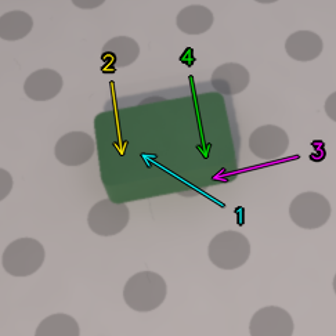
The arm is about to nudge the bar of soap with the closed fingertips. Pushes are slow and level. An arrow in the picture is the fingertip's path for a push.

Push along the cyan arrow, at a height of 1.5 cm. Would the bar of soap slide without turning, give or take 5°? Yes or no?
No
